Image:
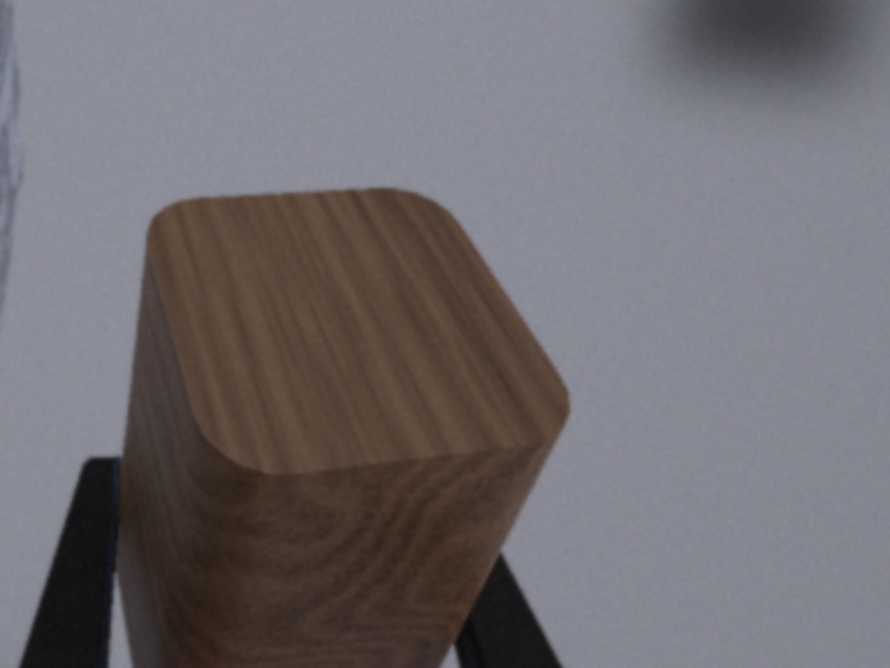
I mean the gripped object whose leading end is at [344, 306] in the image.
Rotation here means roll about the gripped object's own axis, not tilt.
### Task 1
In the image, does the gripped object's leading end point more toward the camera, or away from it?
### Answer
Toward
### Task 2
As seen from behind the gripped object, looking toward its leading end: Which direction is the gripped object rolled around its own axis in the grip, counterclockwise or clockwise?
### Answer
Clockwise
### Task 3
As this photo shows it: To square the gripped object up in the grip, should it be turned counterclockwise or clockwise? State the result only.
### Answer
Clockwise
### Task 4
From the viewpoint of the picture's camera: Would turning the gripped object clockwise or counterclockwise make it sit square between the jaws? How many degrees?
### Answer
Clockwise, 12.2 degrees
